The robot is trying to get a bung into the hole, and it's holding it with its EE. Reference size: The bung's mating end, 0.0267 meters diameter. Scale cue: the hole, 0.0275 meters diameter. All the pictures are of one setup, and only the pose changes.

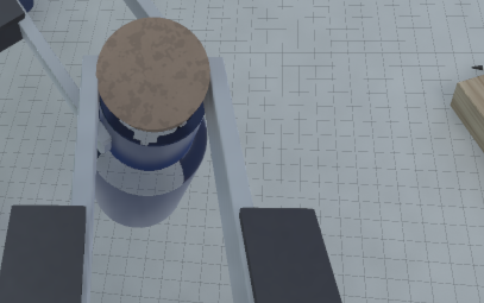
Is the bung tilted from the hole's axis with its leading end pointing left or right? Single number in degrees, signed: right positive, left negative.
3
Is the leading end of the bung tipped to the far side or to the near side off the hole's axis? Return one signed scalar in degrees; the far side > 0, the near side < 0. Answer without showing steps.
11
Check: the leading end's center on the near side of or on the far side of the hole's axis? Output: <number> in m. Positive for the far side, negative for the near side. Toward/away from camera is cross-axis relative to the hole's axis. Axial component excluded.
-0.0022
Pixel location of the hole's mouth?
(153, 92)
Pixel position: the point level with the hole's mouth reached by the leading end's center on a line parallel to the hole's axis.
(154, 99)
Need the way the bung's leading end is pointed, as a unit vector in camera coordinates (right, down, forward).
[0.07, 0.23, 0.97]
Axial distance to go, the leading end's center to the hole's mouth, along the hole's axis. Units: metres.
0.0072 m

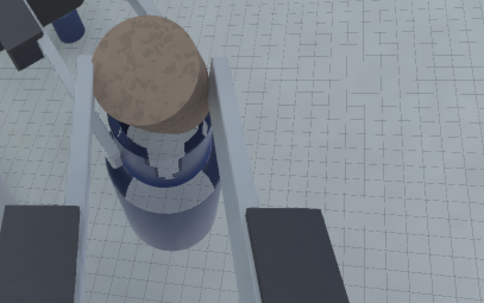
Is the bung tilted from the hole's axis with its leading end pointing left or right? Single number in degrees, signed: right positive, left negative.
13
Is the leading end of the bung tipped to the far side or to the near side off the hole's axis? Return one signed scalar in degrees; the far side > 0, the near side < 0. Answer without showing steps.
8
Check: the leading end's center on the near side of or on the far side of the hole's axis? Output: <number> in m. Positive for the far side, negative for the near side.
-0.0019
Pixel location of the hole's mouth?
(160, 107)
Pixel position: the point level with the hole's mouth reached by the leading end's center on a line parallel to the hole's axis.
(175, 112)
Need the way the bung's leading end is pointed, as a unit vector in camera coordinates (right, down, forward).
[0.31, 0.29, 0.91]
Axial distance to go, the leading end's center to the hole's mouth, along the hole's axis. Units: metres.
0.0134 m

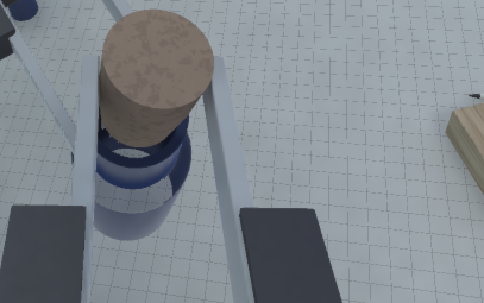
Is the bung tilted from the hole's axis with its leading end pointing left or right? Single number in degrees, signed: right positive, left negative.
-6
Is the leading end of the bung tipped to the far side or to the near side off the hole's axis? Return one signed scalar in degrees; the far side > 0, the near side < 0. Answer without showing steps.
-8
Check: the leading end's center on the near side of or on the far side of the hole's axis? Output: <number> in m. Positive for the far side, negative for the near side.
-0.0033
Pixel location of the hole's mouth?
(135, 114)
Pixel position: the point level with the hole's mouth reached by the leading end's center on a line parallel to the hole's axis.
(136, 124)
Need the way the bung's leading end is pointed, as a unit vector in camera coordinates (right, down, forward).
[-0.14, 0.50, 0.85]
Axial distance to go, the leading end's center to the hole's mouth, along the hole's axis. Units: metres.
0.0138 m
